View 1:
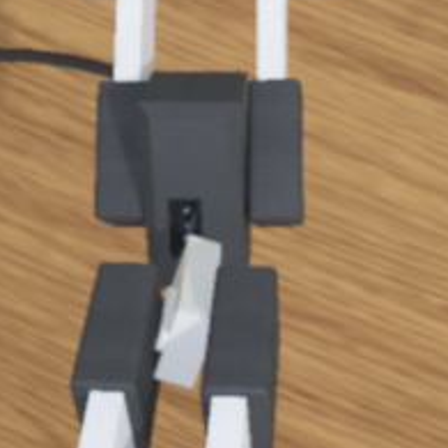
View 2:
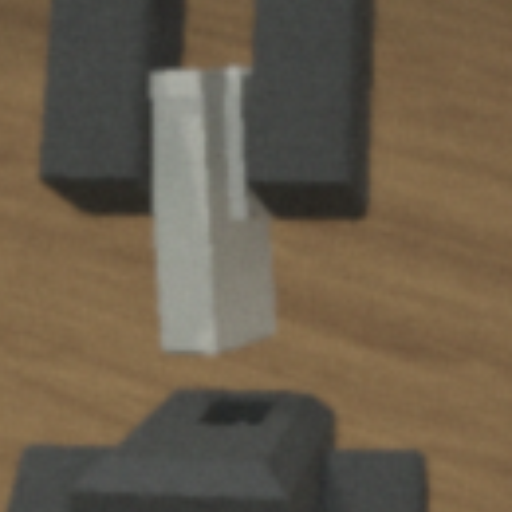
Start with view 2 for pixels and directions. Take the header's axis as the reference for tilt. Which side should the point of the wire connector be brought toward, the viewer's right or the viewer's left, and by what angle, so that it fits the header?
The viewer's left, 3°
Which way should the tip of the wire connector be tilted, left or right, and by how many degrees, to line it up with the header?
Left, 3 degrees
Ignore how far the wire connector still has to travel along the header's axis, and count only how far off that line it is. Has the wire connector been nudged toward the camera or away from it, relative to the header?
Away from it
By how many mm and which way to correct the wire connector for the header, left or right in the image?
1 mm right
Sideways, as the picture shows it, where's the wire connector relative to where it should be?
Too far left
